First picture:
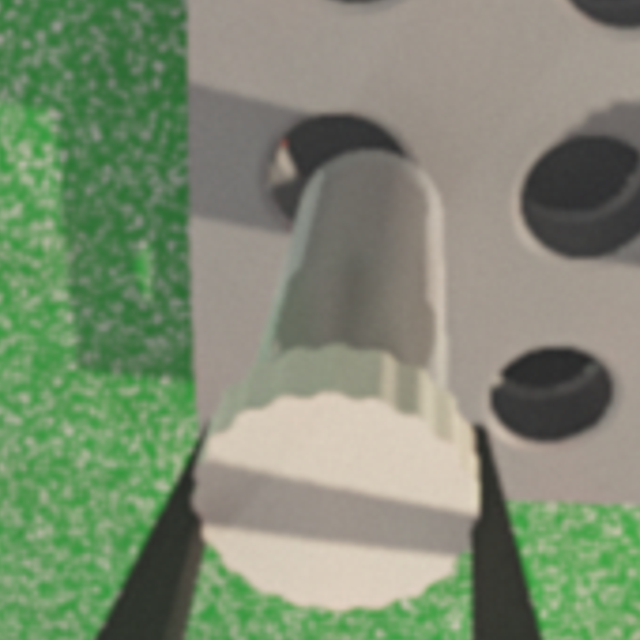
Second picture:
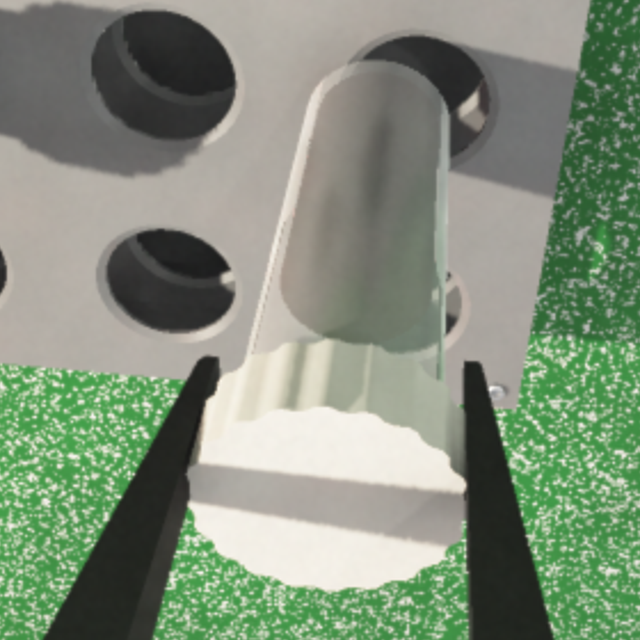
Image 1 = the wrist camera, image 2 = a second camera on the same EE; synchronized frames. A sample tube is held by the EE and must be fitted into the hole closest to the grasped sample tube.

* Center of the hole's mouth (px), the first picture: (338, 181)
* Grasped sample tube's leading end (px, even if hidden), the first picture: (371, 215)
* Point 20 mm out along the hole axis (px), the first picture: (329, 230)
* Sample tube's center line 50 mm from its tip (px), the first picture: (353, 354)
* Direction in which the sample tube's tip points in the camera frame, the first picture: [-0.01, -0.39, 0.92]
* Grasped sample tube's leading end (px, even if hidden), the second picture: (378, 120)
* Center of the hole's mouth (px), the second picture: (417, 104)
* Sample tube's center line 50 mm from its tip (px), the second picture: (354, 301)
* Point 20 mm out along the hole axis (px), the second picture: (413, 154)
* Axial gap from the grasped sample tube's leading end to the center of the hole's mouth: 10.5 mm
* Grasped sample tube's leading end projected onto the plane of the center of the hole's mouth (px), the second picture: (382, 95)
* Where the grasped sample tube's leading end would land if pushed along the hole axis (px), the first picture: (374, 189)
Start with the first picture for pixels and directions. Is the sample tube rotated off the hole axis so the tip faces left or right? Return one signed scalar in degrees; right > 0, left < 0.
1
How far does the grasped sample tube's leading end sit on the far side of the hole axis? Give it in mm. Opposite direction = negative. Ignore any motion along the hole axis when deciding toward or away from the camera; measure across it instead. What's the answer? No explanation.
0.8
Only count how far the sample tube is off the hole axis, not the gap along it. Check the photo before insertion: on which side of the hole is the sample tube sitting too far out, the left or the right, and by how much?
The right, 7.2 mm
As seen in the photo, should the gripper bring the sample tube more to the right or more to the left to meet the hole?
It should bring it more to the left.
